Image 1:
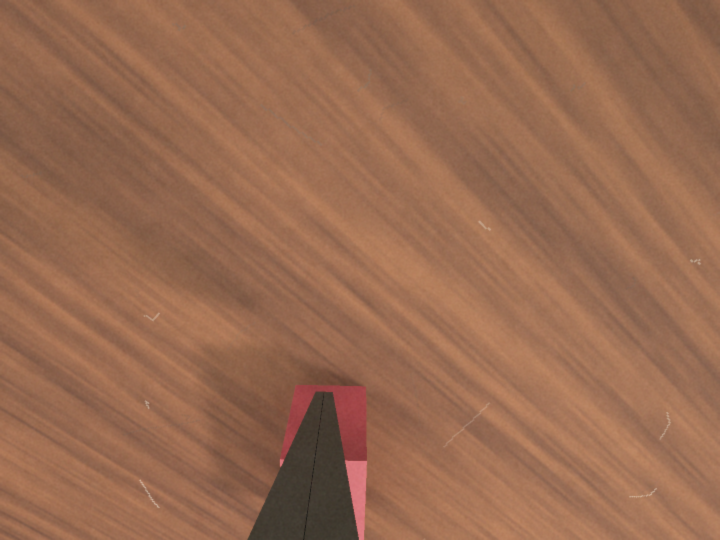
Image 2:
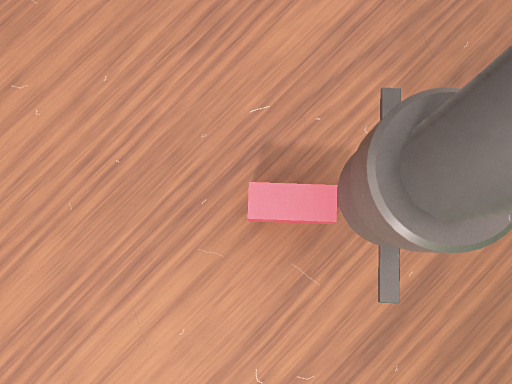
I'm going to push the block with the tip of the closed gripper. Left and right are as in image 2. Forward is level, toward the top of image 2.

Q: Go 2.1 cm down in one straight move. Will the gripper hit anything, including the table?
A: No
